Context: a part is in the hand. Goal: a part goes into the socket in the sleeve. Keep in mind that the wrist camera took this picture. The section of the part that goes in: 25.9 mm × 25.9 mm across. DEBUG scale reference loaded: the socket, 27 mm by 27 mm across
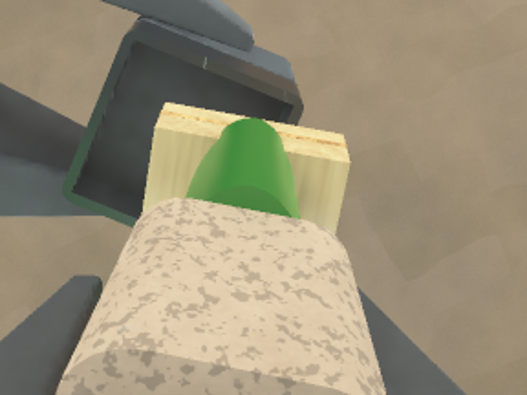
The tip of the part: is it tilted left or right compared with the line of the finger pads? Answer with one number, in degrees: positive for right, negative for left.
4
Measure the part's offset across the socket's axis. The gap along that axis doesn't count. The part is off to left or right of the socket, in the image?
Right
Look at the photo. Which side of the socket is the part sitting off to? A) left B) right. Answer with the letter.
B
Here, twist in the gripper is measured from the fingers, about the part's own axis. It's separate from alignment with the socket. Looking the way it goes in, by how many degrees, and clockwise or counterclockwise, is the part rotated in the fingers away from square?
It's rotated 7° clockwise away from square.
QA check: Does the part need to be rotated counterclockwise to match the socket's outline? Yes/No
No
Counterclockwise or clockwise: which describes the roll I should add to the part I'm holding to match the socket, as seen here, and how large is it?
Clockwise, 13°.
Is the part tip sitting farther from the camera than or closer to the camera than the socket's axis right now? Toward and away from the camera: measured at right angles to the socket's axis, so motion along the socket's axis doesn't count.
farther
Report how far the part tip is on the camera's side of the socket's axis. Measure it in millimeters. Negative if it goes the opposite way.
-3.7
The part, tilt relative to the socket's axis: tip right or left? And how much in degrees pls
right, 3°
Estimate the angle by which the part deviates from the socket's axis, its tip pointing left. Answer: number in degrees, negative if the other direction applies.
-3
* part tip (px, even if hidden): (239, 194)
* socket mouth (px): (181, 149)
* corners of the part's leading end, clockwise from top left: (170, 103), (337, 133), (306, 282), (148, 251)
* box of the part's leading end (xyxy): [148, 103, 337, 282]
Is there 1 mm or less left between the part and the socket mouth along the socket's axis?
no
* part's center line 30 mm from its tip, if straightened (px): (242, 333)
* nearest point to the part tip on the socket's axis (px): (178, 164)
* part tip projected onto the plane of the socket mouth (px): (239, 177)
